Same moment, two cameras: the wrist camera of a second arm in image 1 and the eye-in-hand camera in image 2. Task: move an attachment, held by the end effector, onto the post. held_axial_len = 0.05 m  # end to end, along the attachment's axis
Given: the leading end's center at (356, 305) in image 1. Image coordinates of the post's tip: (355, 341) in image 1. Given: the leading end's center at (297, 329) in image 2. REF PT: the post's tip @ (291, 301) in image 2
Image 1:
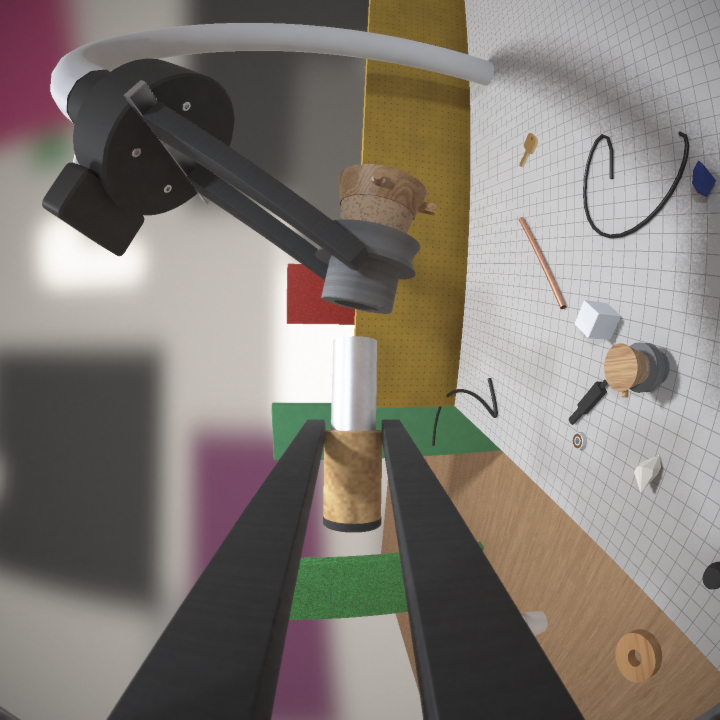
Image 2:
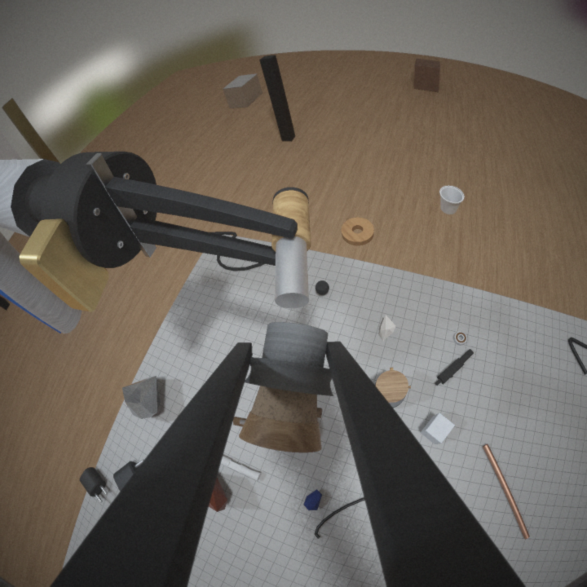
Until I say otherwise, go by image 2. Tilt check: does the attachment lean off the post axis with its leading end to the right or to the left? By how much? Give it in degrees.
10° right
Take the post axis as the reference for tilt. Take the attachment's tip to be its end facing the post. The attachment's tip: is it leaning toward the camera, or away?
toward
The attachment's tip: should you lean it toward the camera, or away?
away
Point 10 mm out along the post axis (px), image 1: (355, 314)
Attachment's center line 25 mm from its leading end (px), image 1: (369, 243)
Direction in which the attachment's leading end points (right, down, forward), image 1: [-0.21, 0.98, 0.03]
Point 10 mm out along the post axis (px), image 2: (292, 320)
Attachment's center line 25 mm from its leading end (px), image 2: (289, 385)
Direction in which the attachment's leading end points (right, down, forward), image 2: [0.15, -0.95, 0.28]
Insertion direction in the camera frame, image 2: [-0.01, -0.88, 0.47]
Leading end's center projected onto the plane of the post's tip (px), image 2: (297, 301)
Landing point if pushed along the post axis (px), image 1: (355, 342)
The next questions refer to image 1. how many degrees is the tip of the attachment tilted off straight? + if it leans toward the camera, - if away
-10°
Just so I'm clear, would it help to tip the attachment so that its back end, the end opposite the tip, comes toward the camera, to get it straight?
No
